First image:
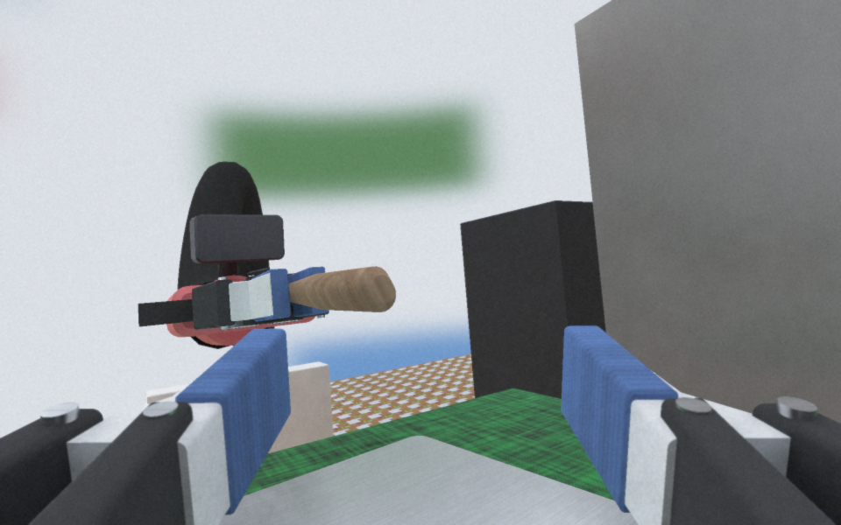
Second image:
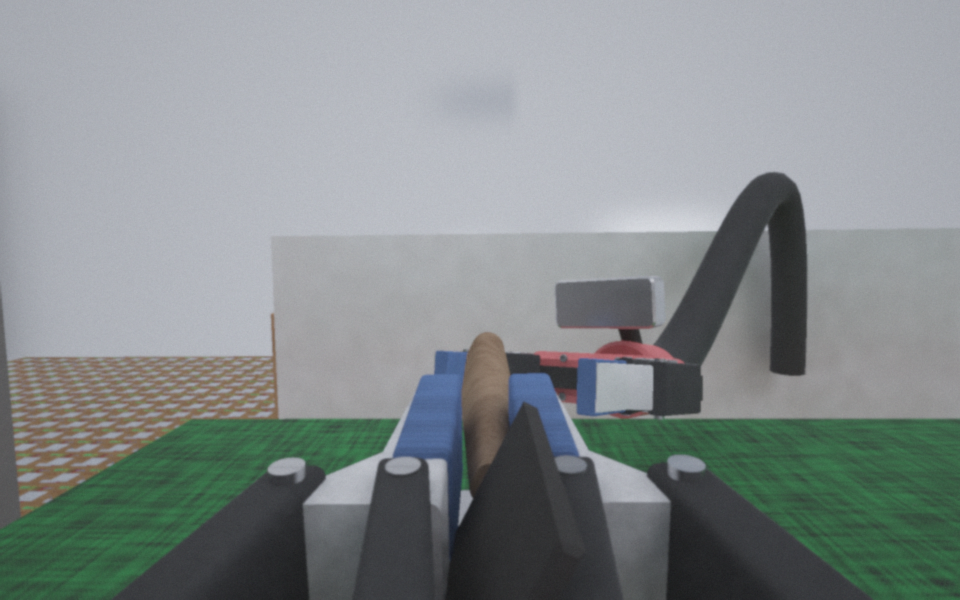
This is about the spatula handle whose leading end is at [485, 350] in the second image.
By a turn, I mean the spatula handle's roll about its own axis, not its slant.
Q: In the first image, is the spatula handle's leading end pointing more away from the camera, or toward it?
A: toward
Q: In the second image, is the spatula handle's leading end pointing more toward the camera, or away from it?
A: away
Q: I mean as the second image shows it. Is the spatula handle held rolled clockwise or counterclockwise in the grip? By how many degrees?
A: clockwise, 27°
